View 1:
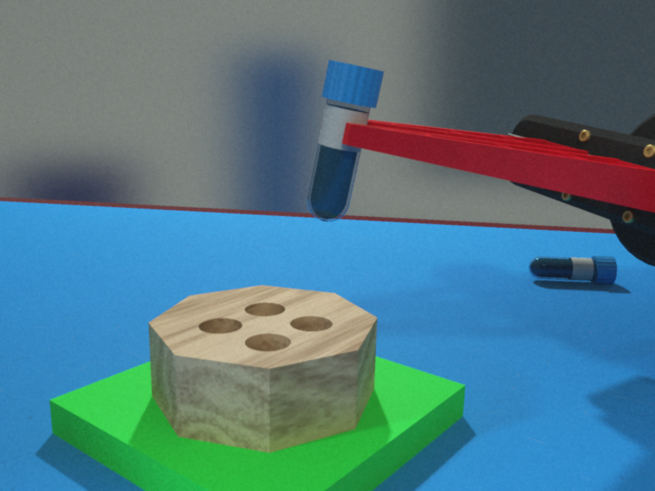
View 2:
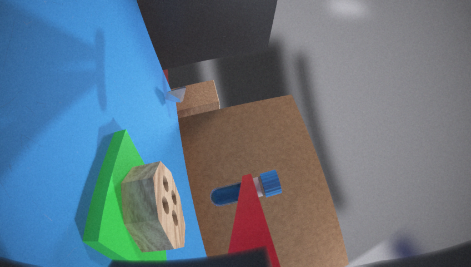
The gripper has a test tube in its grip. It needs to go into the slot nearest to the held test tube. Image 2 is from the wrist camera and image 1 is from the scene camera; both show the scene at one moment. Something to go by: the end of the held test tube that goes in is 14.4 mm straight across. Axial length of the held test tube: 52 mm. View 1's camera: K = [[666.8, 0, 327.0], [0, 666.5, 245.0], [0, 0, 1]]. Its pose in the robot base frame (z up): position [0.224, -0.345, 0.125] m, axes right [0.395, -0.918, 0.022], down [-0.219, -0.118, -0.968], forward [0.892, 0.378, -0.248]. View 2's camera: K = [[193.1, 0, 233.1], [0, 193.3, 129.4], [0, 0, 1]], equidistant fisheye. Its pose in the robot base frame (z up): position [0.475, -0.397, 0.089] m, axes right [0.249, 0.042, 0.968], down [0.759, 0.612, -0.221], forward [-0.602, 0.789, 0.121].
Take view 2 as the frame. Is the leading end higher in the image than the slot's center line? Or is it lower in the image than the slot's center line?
lower

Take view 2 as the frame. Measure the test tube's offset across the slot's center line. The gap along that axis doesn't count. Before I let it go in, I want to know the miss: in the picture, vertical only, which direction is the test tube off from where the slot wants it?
Down

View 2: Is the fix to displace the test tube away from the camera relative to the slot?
Yes

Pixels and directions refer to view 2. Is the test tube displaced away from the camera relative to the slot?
No

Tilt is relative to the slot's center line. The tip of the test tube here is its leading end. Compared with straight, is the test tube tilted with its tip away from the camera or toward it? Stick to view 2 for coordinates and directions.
It's tilted with its tip away from the camera.

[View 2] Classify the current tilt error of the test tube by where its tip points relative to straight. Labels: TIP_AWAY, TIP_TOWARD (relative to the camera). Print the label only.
TIP_AWAY

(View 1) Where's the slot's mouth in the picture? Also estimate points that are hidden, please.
(311, 323)

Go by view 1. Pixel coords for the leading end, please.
(324, 220)

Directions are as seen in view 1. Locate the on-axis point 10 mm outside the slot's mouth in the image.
(311, 296)

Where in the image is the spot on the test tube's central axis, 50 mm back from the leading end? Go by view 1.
(355, 71)

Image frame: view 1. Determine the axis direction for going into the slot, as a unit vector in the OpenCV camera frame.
[-0.02, 0.97, 0.25]

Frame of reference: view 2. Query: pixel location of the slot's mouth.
(165, 205)

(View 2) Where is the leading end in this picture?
(210, 198)

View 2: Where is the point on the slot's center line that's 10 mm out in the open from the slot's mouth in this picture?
(177, 203)

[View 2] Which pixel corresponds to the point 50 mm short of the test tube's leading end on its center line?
(276, 181)

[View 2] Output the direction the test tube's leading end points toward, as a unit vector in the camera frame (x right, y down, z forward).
[-0.96, 0.27, 0.05]

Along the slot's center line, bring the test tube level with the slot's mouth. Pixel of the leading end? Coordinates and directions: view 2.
(164, 207)

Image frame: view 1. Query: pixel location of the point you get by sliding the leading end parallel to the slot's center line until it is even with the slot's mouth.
(321, 322)

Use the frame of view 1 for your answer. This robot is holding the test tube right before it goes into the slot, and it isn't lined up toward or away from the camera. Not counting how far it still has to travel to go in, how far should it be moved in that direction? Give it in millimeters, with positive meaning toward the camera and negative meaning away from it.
+1.7 mm
